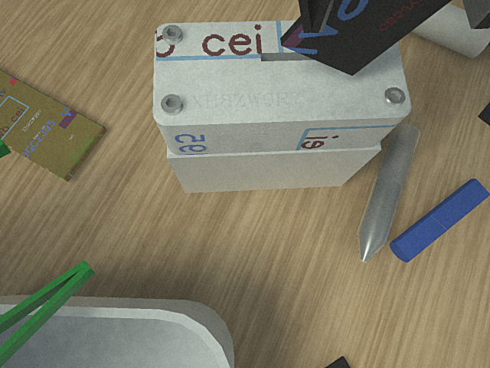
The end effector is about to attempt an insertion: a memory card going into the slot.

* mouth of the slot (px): [303, 56]
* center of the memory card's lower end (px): [318, 59]
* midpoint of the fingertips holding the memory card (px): [391, 3]
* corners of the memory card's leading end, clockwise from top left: [279, 39], [350, 70], [351, 76], [280, 46]
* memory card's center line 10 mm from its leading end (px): [349, 31]
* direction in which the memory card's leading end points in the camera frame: [-0.53, 0.34, 0.78]
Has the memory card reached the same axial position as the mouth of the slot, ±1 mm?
no
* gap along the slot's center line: 0.0115 m
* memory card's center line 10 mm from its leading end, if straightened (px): [329, 29]
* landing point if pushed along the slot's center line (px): [308, 85]
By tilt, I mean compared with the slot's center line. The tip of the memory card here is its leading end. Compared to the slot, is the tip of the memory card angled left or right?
Left.
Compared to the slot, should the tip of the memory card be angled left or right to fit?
Right.
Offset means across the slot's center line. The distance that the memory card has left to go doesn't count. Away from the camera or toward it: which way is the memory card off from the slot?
toward
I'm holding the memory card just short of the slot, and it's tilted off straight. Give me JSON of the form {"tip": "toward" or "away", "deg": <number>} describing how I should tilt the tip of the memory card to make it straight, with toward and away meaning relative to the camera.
{"tip": "away", "deg": 16.9}
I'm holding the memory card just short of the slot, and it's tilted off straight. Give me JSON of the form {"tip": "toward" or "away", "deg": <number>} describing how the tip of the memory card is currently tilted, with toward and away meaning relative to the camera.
{"tip": "toward", "deg": 16.9}
